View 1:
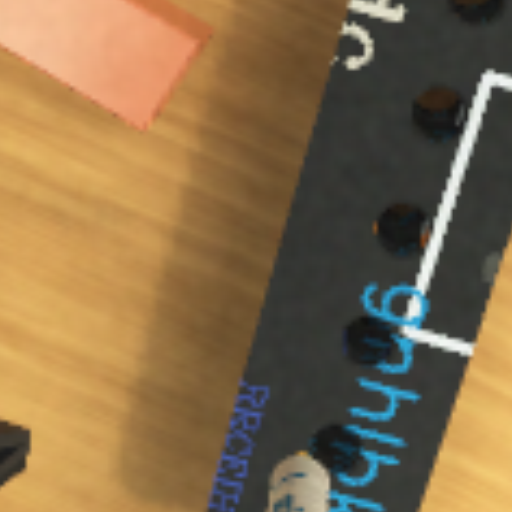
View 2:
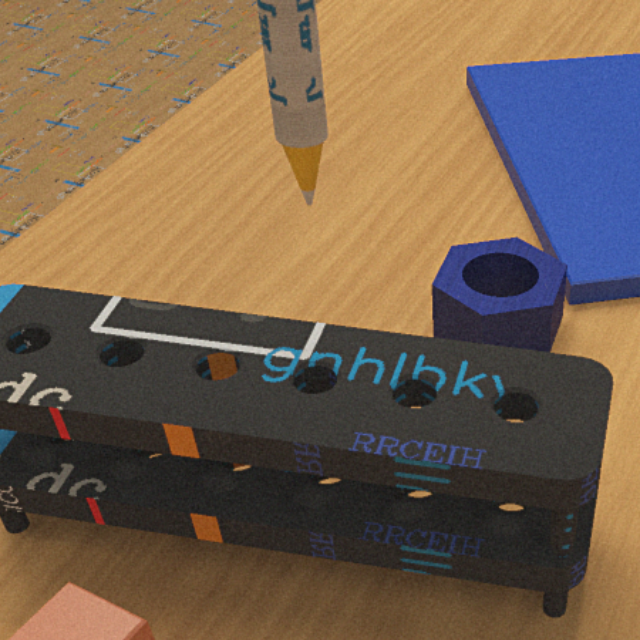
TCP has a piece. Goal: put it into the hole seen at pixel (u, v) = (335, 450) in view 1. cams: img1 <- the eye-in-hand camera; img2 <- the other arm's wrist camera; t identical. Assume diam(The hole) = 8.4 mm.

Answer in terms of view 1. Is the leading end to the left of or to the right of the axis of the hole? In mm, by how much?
left, 4.8 mm

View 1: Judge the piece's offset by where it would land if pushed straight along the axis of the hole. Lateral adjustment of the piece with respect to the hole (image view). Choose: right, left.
Right

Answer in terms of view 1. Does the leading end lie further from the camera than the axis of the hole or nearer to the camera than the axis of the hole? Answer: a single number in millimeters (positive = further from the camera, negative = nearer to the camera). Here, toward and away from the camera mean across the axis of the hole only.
-14.2

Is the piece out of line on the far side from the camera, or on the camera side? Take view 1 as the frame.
On the camera side, 14.2 mm.

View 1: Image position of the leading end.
[302, 453]

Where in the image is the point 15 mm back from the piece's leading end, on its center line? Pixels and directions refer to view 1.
[299, 494]

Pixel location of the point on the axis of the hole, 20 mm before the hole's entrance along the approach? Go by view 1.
[329, 496]

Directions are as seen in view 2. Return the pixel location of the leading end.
[309, 204]

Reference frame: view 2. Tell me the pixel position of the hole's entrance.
[414, 390]

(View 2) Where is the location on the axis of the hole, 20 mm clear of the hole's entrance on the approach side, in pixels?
[410, 302]

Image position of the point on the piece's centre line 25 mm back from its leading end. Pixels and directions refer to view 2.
[290, 36]

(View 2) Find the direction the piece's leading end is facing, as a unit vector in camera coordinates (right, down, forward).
[-0.03, 0.70, 0.71]

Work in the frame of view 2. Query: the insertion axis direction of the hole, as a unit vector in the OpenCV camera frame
[-0.02, 0.67, 0.74]

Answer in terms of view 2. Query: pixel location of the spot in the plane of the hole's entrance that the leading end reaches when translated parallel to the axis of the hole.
[335, 403]

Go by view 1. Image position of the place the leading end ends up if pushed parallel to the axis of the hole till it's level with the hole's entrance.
[318, 365]

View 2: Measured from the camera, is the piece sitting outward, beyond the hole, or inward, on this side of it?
Inward
